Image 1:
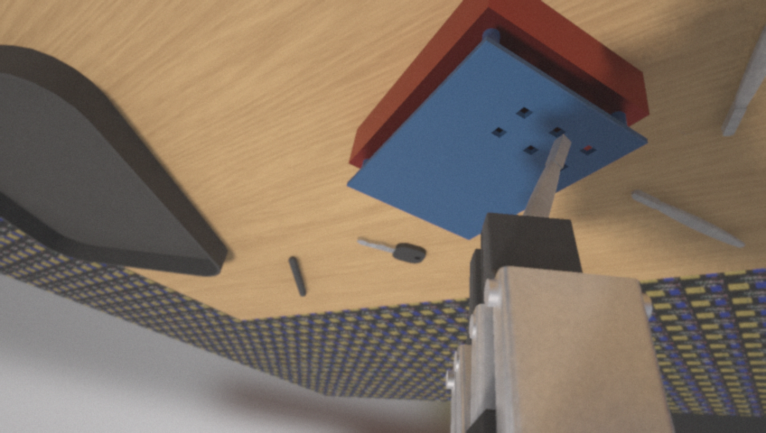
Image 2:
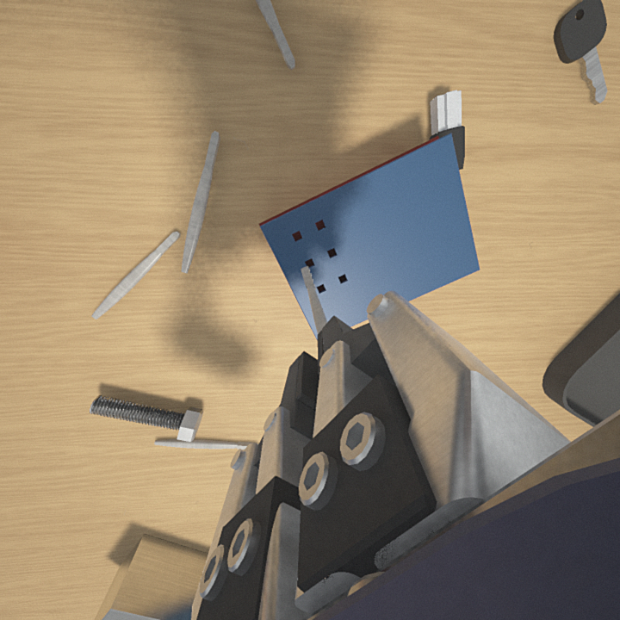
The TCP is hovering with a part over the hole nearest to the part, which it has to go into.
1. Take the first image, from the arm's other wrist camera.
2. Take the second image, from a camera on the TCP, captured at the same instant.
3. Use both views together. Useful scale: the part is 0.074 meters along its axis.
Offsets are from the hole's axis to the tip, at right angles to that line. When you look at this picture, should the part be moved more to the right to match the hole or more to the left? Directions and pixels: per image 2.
right

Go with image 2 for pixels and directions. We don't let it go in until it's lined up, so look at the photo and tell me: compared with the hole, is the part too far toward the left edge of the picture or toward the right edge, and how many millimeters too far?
Toward the left edge, 2.5 mm

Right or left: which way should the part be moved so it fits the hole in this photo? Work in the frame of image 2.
right

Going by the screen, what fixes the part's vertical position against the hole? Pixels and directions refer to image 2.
Bring it higher

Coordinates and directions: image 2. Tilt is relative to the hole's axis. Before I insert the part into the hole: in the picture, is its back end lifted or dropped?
Dropped

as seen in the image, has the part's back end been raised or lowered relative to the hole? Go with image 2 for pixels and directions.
it's been lowered.

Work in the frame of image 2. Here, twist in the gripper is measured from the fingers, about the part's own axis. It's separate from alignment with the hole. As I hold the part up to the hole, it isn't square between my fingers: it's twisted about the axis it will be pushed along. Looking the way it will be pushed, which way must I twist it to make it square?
Counterclockwise

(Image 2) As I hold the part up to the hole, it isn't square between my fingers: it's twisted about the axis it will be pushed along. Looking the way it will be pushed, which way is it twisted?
Clockwise

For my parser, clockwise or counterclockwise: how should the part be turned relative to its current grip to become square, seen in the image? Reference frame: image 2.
counterclockwise

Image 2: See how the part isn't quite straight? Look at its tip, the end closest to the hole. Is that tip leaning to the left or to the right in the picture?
Left
